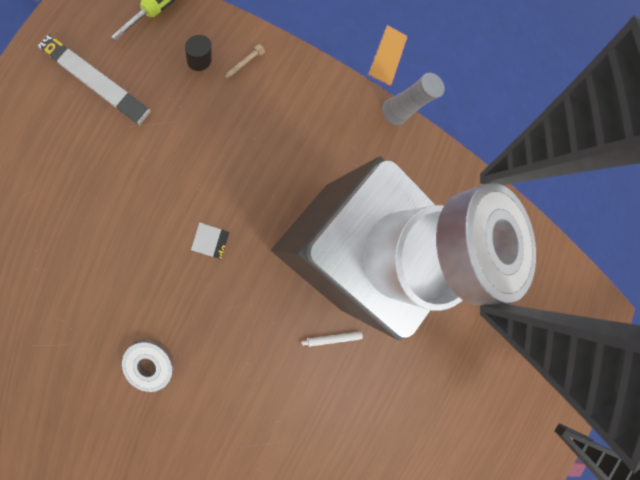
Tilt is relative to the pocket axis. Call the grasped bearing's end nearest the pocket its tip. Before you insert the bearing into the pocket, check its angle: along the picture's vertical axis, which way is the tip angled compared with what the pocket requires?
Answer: Down
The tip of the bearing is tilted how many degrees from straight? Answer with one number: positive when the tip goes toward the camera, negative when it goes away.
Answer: +10°
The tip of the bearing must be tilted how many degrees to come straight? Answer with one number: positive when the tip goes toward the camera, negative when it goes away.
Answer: -10°
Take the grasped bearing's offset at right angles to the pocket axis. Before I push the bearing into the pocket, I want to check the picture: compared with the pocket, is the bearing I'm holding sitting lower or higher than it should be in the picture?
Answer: higher
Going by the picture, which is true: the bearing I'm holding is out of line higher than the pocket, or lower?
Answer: higher
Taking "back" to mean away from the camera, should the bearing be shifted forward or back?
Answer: back
